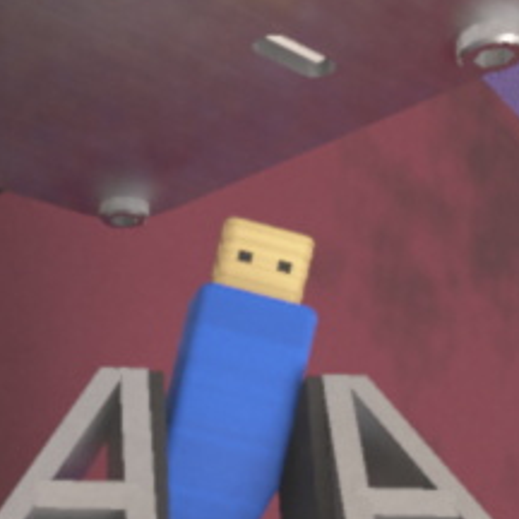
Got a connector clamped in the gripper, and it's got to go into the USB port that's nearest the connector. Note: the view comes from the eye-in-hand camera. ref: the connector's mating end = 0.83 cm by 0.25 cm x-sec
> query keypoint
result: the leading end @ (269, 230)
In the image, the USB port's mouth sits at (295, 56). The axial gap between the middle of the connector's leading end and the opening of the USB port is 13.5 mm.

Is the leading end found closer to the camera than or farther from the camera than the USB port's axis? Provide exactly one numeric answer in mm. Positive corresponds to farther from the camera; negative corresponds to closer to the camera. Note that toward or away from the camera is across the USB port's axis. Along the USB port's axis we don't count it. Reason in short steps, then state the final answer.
Leading end at (269, 230), USB port at (295, 56)
Gap along the axis ≈ 13.5 mm
Pushed straight in, it lands at (269, 88)
Its miss has a component of 29.1 px farther from the camera
Scale that way ≈ 5.62 px/mm
Offset = 29.1 / 5.62 = 5.2 mm
Answer: 5.2
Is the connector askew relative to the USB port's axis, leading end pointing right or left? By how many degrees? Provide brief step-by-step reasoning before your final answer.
Leading end at (269, 230)
20 mm back along its center line: (219, 444)
If it were straight, that would be at (271, 449)
The difference has a component of 51.6 px left
At about 11.39 px/mm, that's 51.6 / 11.39 = 4.5 mm
Its back end leans asin(4.5 / 20) = 13° that way, so its leading end points right
Answer: 13° right
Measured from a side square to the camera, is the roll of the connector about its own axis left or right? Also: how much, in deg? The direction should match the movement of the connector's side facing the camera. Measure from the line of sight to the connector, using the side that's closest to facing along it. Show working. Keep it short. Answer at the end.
Across its leading end, its midline runs from (226, 218) to (313, 241)
Square to the camera, that would run from (225, 221) to (314, 239)
So it's rolled about 9° right
Answer: 9° right
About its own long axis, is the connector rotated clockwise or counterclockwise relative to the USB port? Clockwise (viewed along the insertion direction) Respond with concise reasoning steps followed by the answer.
Across its leading end, its midline runs from (226, 218) to (313, 241)
Matched to the USB port, that would run from (238, 212) to (299, 246)
So it's rolled about 34° counterclockwise
Answer: counterclockwise
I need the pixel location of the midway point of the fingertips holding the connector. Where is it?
(221, 403)
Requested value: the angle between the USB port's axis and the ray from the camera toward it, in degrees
62
